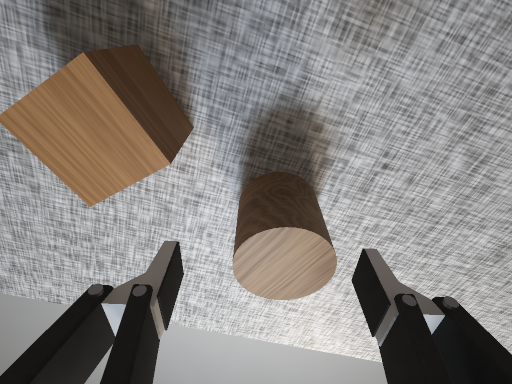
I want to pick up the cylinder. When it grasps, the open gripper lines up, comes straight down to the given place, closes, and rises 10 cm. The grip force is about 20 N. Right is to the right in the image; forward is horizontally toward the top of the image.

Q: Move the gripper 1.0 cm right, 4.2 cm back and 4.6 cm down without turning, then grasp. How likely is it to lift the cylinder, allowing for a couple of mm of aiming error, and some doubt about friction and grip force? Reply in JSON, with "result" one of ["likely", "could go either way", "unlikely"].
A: {"result": "likely"}
